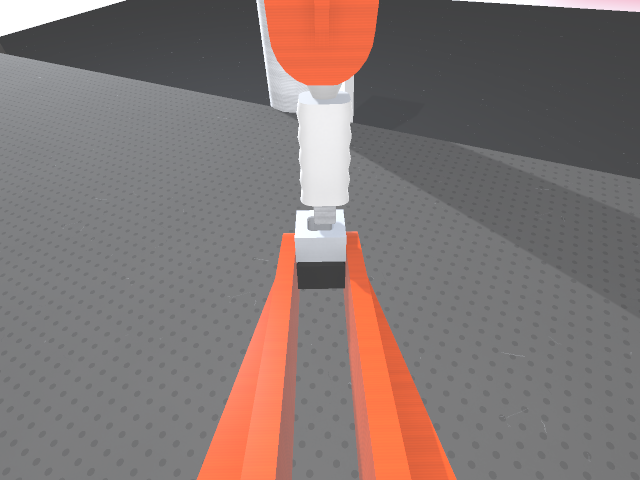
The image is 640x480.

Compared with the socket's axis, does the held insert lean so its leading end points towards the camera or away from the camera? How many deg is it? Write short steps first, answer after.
If it were straight, the held insert would be seen about 57° from end-on
It's seen about 57° from end-on
Its back end leans 57 - 57 = 0°
Answer: 0°

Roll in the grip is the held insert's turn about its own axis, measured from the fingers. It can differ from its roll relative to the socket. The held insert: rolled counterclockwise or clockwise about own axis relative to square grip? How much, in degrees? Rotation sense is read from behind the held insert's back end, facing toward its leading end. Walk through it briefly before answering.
Across its leading end, its midline runs from [314, 218] to [335, 218]
Square in the fingers, that would run from [314, 218] to [335, 218]
So it's rolled about 0°
Answer: 0°

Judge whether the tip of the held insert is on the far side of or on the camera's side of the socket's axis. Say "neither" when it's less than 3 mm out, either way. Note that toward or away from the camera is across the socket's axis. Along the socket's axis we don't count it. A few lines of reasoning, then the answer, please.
Leading end at [324, 218], socket at [320, 223]
Gap along the axis ≈ 2.1 mm
Pushed straight in, it lands at [324, 223]
Its miss has a component of 0.8 px towards the camera
Scale that way ≈ 1.7 px/mm
Offset = 0.8 / 1.7 = 0.5 mm
Answer: neither
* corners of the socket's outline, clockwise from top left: [308, 216], [331, 216], [332, 229], [307, 230]
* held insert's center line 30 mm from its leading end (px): [324, 127]
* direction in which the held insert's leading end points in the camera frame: [0.01, 0.81, 0.59]
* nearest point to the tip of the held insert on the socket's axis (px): [320, 217]
